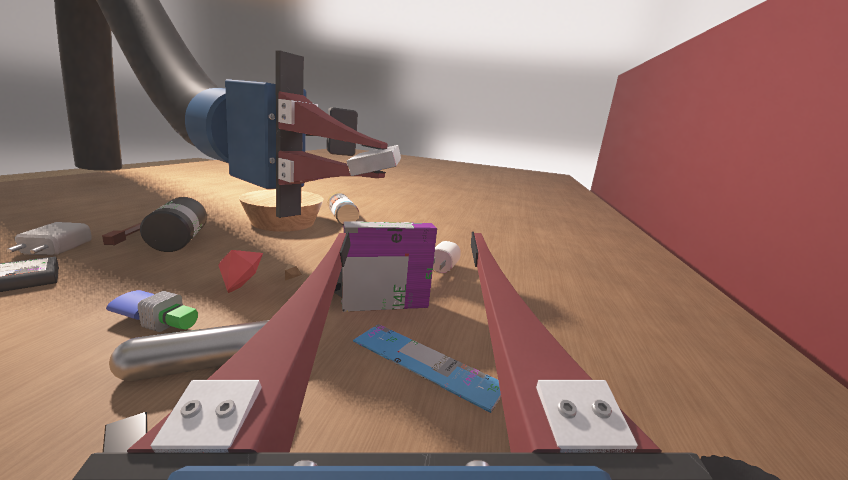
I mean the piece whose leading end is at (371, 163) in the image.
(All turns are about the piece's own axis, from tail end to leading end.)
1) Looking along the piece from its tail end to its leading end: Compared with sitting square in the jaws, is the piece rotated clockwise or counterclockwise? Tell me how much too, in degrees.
19° clockwise

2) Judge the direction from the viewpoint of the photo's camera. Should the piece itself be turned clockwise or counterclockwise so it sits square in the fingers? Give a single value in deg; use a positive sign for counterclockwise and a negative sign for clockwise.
-19

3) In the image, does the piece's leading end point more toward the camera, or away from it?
toward

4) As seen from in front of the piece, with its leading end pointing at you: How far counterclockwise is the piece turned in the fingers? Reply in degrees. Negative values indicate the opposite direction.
19

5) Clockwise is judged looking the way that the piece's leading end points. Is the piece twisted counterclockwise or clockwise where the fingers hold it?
clockwise
